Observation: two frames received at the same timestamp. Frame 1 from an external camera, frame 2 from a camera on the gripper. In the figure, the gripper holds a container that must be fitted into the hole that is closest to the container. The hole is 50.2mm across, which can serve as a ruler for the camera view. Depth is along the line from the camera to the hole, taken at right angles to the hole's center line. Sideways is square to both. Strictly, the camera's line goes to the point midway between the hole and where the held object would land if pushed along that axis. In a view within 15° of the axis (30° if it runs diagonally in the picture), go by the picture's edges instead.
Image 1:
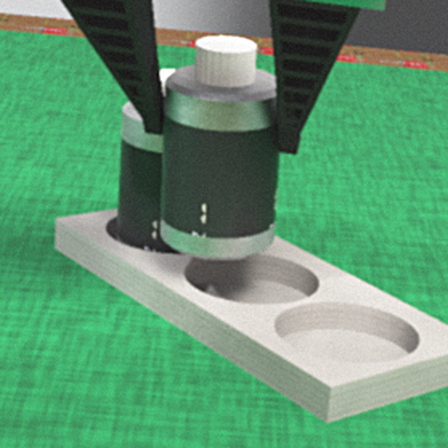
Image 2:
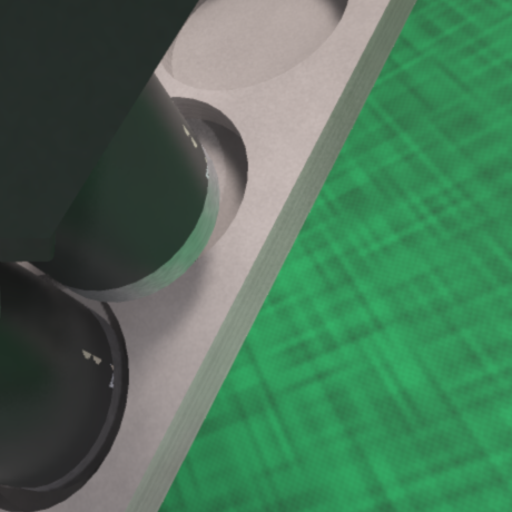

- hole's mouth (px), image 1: [252, 277]
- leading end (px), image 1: [217, 239]
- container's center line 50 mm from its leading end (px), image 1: [223, 107]
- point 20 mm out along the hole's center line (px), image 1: [256, 226]
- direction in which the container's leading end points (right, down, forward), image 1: [-0.07, 0.90, 0.44]
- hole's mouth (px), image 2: [144, 182]
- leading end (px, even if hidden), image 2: [126, 209]
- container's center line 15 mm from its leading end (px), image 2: [94, 177]
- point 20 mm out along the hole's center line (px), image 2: [104, 141]
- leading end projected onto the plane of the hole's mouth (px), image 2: [152, 233]
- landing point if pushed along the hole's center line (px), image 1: [214, 271]
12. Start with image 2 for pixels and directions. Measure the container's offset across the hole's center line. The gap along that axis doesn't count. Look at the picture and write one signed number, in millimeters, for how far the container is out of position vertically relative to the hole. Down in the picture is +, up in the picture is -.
+7.4 mm
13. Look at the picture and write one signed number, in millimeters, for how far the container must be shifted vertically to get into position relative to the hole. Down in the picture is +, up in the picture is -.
-7.4 mm
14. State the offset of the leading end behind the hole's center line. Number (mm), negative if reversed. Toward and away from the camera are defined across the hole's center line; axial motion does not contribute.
-12.0
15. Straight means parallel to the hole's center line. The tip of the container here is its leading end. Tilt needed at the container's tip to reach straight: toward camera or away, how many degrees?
Toward, 3°
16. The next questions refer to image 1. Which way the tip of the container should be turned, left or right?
It should be turned to the left.
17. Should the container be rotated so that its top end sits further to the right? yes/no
yes
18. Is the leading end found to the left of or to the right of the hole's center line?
left
